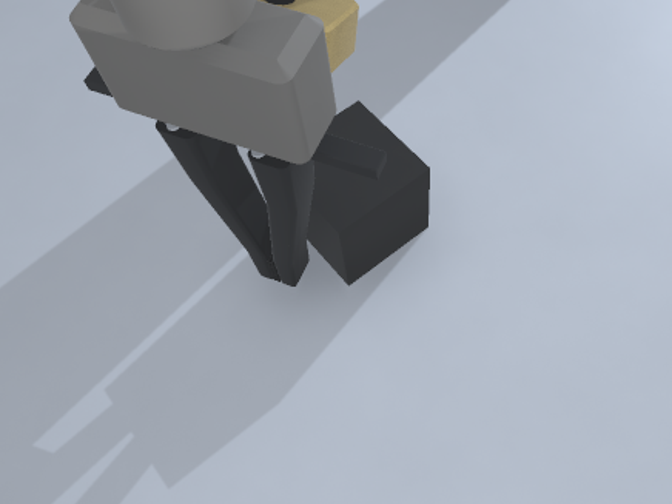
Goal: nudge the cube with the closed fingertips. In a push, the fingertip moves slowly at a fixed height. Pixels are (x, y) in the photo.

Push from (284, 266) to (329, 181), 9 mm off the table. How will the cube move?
It slides, and turns clockwise by about 30° (seen from above).
